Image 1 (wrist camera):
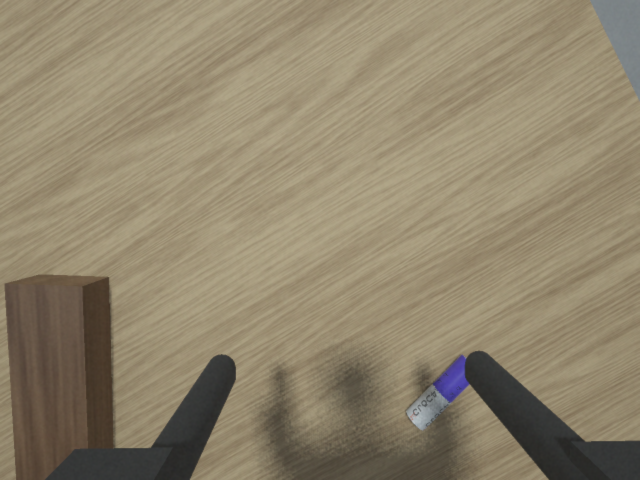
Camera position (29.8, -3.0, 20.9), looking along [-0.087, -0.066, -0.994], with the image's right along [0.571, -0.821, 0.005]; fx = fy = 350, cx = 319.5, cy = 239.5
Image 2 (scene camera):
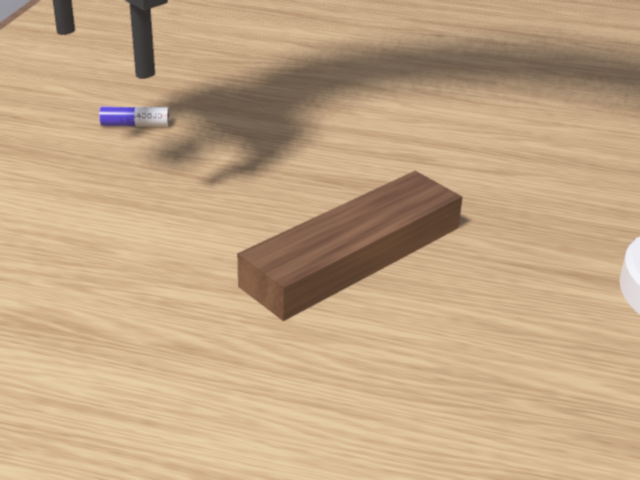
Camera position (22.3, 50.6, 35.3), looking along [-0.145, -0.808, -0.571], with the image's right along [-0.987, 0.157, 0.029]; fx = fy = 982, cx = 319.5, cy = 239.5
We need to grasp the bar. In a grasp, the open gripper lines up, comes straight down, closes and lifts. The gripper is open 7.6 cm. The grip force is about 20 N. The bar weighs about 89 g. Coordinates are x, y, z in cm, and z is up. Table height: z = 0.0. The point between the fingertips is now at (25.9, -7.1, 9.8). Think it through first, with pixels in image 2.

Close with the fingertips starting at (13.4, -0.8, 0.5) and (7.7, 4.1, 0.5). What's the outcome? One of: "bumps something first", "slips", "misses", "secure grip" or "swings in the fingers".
Open fingertips: (314, 220) and (421, 259)
Their height above the table: 0.5 cm
Way in: clear.
The fingers overlap it by 1.9 cm from their tips.
Width at the pads: 4.4 cm
Once gripped, the pads press on it about 15° from head-on.
Weight: about 89 g
Center of mass: (354, 240), 1.5 cm horizontally from the middle of where it's gripped
The pads can hold that.
Answer: secure grip
